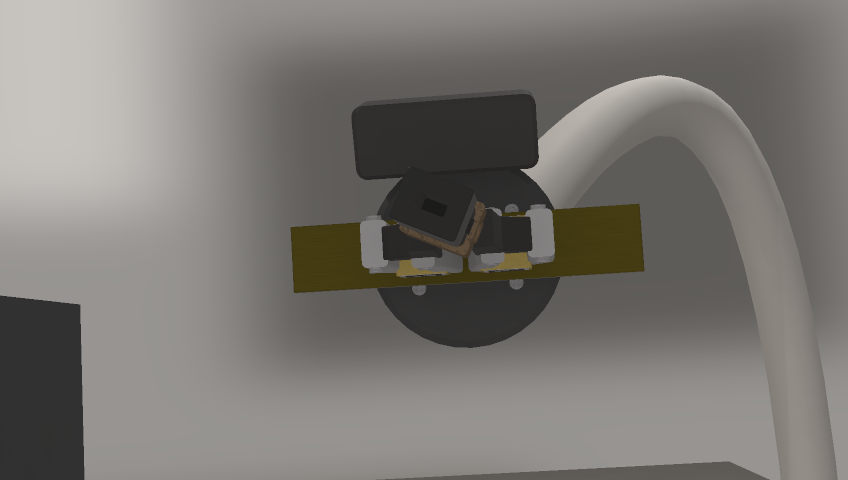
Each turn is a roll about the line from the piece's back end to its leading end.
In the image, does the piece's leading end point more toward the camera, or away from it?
toward
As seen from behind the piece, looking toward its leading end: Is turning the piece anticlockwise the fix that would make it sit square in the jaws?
no
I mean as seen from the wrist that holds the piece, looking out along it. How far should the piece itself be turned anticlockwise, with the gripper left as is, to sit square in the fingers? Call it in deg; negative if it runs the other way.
-25
